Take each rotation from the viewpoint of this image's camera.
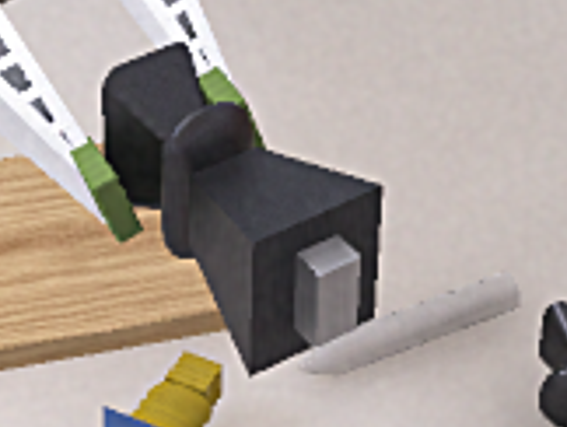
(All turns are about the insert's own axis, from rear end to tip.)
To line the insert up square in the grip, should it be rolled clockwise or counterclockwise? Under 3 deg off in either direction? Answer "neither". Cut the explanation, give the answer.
Counterclockwise
